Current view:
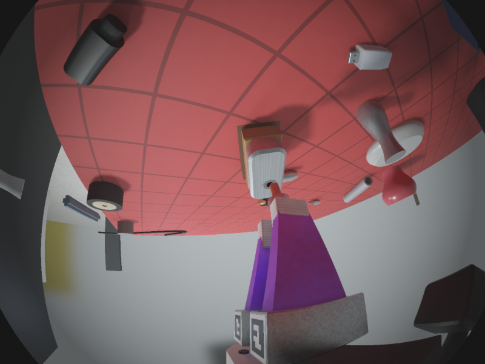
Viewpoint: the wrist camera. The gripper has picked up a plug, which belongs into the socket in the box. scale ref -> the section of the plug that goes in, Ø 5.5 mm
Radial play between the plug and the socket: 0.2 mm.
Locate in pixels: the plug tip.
(273, 184)
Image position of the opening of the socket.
(270, 184)
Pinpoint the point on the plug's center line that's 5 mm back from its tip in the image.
(275, 191)
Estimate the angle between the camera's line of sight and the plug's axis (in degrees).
54°
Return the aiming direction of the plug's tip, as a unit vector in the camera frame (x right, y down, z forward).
[-0.14, -0.76, 0.64]
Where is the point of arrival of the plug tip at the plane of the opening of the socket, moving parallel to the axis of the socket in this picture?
(267, 167)
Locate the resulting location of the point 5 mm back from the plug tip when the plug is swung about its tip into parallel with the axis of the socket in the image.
(275, 191)
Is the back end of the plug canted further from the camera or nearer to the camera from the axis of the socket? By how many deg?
Can't tell exactly from this view: somewhere between 11° nearer and 23° further. A closer look or another angle would help.
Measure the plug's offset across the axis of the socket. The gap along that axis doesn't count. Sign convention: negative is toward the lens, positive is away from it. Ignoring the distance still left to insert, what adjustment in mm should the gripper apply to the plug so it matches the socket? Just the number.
18.6
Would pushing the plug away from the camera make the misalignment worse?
No
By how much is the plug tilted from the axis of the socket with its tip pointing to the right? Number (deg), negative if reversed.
0
